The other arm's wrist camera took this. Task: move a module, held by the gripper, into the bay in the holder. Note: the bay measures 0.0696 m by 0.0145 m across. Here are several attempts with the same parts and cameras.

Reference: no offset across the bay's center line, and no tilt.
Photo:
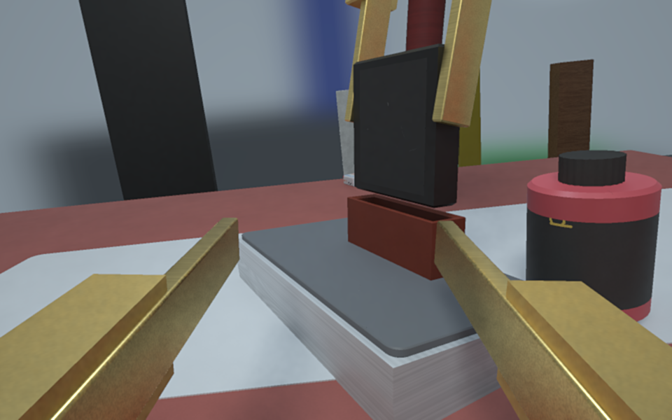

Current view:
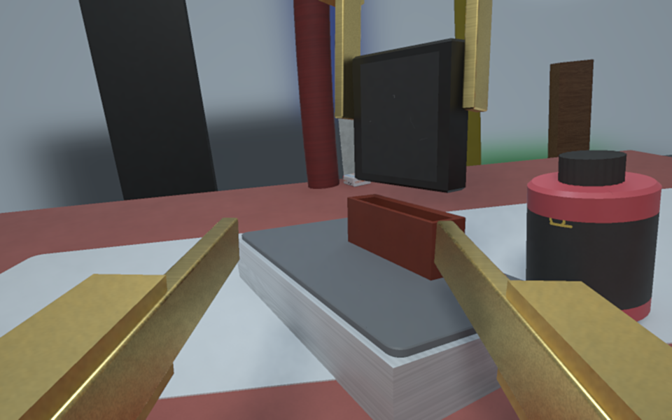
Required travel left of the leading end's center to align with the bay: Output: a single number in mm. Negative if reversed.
+2.8

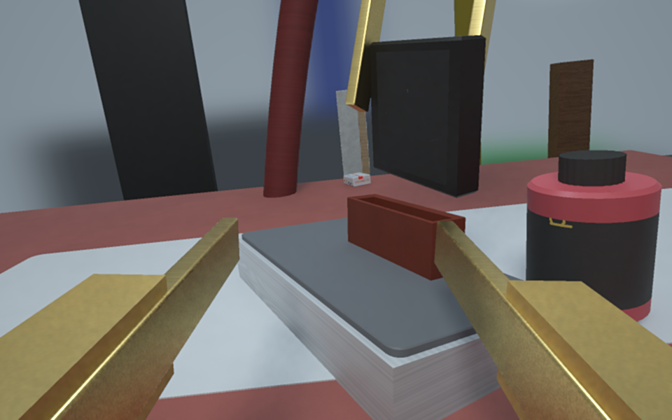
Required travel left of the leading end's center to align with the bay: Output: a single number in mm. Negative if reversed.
+10.6

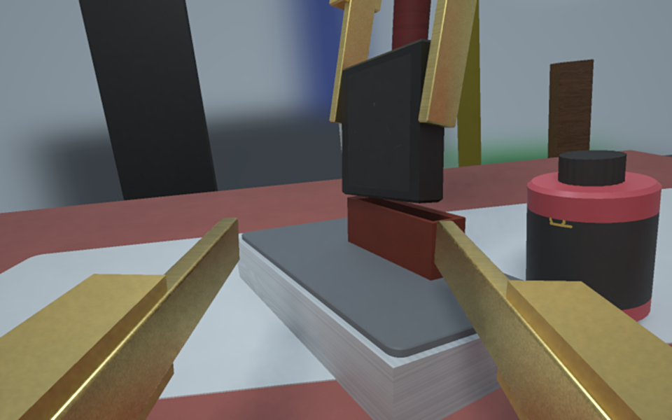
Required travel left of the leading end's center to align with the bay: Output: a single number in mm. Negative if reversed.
-6.8

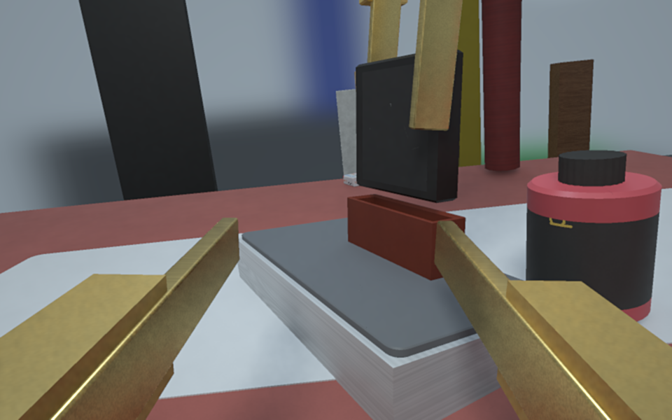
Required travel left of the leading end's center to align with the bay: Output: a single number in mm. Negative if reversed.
+1.0

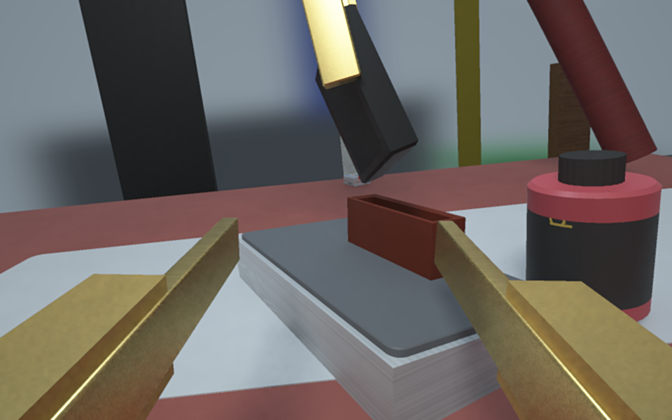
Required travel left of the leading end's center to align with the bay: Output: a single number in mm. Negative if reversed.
-6.5

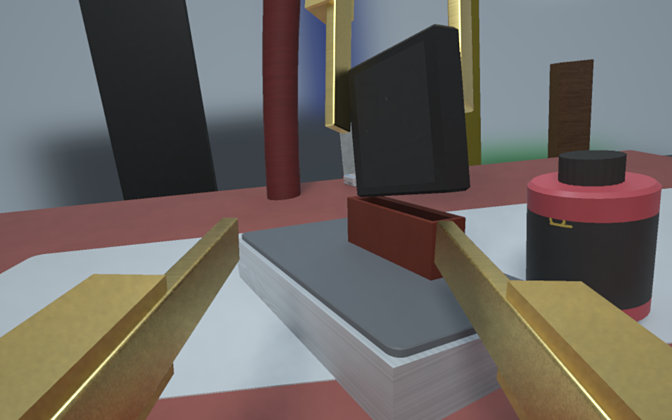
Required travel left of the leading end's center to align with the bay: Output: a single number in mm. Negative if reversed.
+3.8

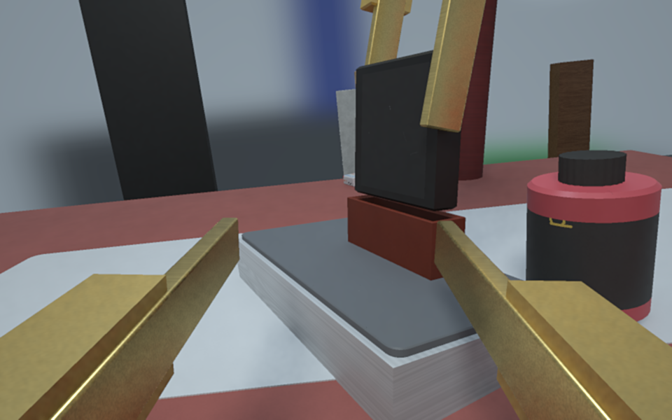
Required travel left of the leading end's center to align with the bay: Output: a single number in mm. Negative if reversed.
+0.2
